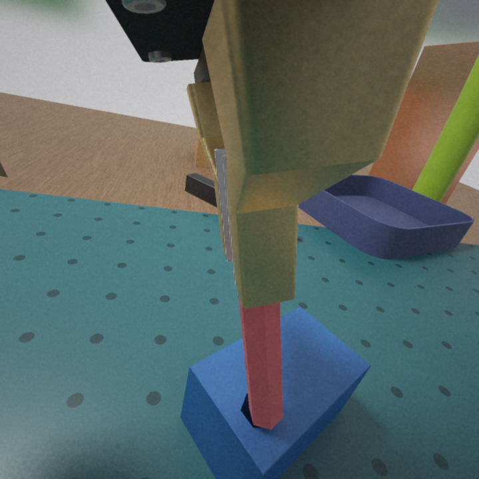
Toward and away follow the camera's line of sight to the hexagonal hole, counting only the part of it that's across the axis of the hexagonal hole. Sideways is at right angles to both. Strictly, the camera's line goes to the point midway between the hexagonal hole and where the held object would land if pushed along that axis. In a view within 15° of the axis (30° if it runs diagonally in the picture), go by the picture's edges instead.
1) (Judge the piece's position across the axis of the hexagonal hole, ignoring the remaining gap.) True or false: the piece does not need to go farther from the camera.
False

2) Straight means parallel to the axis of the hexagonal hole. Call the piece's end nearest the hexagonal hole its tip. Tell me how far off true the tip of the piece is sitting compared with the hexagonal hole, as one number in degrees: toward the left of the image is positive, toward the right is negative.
-17°

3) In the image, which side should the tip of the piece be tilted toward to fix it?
Left

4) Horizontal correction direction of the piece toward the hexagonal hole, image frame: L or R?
L

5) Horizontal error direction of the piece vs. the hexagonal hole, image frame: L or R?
R

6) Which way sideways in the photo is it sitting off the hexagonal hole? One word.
right
